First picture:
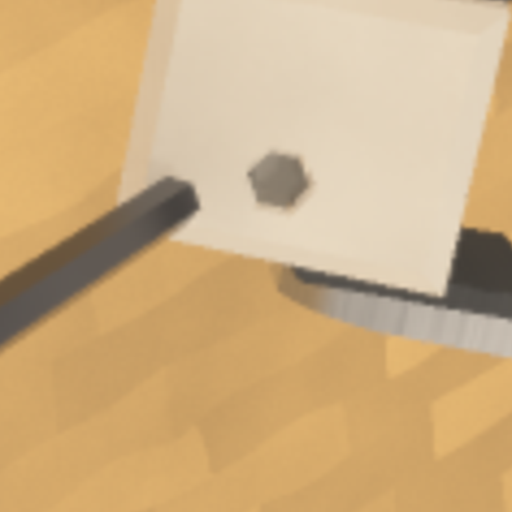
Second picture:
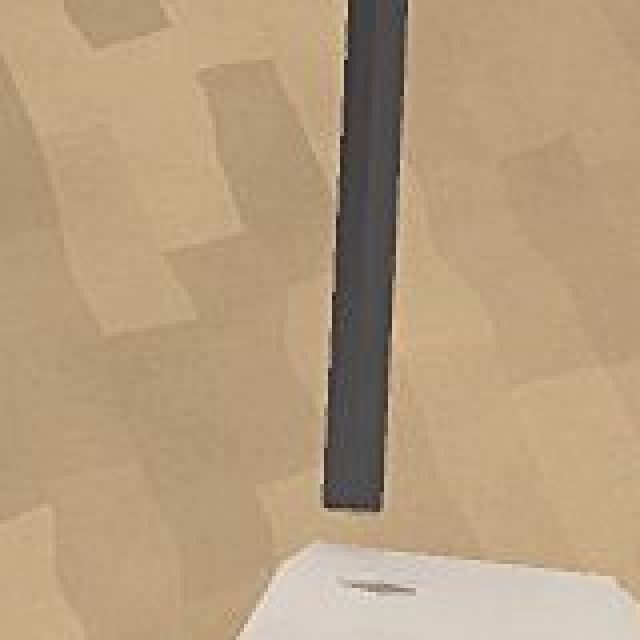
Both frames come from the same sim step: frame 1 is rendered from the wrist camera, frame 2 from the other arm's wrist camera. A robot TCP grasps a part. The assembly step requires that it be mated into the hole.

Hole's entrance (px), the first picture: [278, 181]
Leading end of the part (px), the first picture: [176, 200]
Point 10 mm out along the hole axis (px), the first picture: [271, 212]
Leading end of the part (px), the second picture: [352, 511]
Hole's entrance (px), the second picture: [380, 582]
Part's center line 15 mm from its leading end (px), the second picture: [365, 259]
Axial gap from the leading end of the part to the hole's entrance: 3 mm
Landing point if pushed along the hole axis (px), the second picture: [348, 554]
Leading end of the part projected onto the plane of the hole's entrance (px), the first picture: [179, 192]
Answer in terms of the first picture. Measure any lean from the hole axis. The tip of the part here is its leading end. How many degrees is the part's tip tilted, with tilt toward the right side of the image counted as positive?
15°
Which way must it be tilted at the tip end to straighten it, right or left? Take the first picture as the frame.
left
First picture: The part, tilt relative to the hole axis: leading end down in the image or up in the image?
Up
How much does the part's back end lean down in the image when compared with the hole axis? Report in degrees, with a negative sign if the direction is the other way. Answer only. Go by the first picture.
+2
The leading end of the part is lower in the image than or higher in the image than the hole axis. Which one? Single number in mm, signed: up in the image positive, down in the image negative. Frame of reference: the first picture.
-1
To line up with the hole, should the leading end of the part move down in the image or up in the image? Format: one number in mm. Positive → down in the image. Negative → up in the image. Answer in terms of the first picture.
-1
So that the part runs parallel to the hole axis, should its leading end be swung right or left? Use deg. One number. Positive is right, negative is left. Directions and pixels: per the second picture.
-3
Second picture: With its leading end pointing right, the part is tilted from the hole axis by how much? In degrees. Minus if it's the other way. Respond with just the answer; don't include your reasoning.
+3
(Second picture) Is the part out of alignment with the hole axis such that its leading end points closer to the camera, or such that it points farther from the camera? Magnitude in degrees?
15° closer
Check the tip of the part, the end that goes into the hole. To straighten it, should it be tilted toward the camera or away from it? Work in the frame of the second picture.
Away from it
